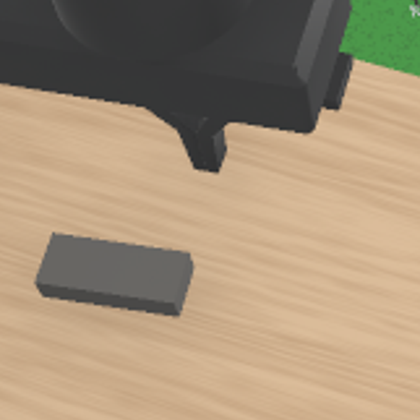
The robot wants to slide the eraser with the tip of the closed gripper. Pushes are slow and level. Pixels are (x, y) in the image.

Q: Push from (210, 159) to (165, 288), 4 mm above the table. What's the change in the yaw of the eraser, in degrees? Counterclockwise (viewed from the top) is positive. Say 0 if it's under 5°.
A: -30
